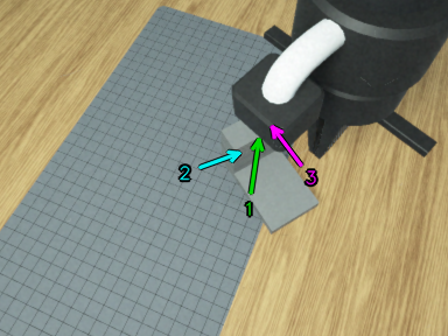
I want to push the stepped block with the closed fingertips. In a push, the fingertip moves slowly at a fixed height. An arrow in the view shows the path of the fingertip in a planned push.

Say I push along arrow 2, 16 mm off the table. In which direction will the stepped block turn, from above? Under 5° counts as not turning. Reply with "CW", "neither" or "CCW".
CW

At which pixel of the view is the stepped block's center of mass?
[259, 157]

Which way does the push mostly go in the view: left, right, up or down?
right
